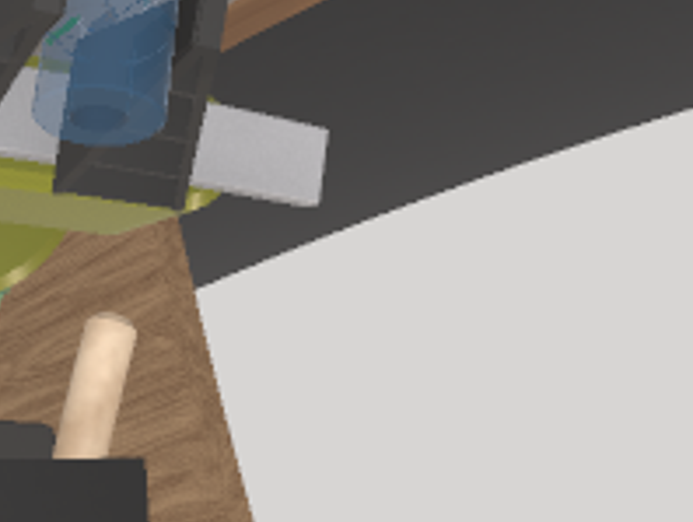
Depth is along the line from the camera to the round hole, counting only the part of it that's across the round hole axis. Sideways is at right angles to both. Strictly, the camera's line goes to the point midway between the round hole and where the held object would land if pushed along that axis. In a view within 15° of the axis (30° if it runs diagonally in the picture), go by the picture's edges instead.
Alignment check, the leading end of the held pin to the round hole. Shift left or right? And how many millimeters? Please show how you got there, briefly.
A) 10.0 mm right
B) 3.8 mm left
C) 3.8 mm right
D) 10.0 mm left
Tip at [114, 317], round hole at [98, 118]
Gap along the axis ≈ 25.9 mm
Pushed straight in, it lands at [132, 104]
Its miss has a component of 31.9 px right
Scale that way ≈ 8.35 px/mm
Offset = 31.9 / 8.35 = 3.8 mm
Answer: B
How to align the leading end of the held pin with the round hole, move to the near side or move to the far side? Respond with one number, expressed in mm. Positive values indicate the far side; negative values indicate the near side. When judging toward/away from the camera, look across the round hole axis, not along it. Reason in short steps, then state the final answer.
Tip at [114, 317], round hole at [98, 118]
Gap along the axis ≈ 25.9 mm
Pushed straight in, it lands at [132, 104]
Its miss has a component of 16.7 px to the near side
Scale that way ≈ 3.81 px/mm
Offset = 16.7 / 3.81 = 4.4 mm
Answer: 4.4
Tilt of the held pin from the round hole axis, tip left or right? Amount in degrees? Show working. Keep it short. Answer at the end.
Tip at [114, 317]
10 mm back along its center line: [91, 406]
If it were straight, that would be at [110, 408]
The difference has a component of 18.7 px left
At about 9.17 px/mm, that's 18.7 / 9.17 = 2.0 mm
Its tail end leans asin(2.0 / 10) = 12° that way, so its tip points right
Answer: Right, 12°
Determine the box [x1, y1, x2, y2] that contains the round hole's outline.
[69, 105, 127, 131]
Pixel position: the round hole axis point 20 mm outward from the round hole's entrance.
[83, 277]
